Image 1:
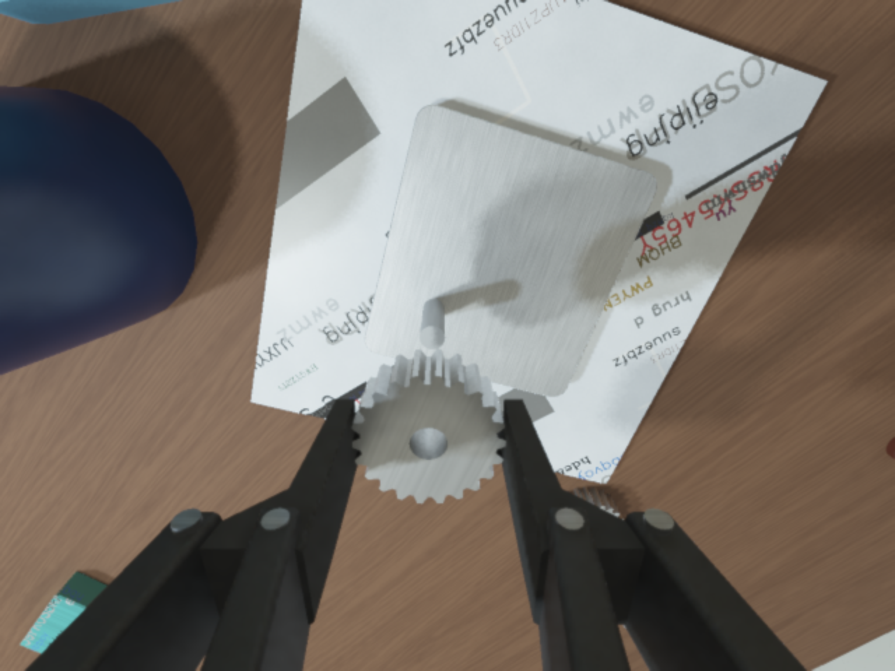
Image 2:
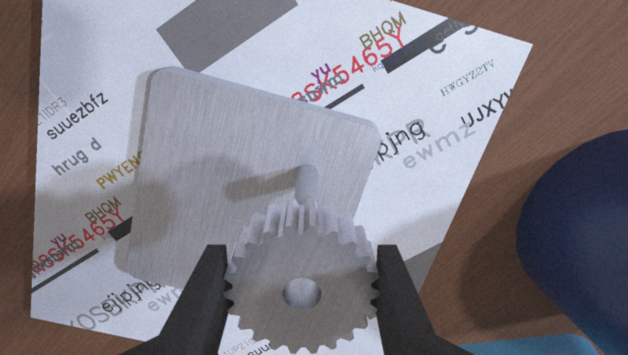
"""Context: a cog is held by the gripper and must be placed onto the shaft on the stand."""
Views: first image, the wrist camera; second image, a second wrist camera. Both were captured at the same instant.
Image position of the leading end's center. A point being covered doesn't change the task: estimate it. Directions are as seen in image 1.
x=430, y=411
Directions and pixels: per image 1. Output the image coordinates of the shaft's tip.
x=432, y=338
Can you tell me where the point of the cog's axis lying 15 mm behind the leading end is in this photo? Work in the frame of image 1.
x=428, y=443
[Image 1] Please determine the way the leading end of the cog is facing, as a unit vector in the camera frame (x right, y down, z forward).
[0.00, -0.39, 0.92]
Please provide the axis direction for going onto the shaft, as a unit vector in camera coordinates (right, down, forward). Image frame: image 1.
[0.00, -0.39, 0.92]
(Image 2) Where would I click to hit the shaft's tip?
x=306, y=206
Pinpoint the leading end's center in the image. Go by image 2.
x=303, y=260
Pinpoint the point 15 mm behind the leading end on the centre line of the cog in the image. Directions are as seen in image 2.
x=302, y=293
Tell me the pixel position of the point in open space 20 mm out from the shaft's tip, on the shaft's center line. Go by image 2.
x=305, y=233
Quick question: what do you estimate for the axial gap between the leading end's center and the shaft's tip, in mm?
43.0 mm
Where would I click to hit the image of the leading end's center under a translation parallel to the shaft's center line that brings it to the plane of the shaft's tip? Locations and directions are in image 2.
x=305, y=196
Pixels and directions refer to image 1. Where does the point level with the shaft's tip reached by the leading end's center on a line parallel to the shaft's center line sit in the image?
x=432, y=348
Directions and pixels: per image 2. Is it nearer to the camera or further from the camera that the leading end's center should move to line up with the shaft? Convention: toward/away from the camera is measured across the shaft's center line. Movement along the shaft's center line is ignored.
further
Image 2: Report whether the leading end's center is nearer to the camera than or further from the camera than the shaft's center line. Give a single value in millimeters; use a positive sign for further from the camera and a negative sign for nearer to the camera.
-4.4
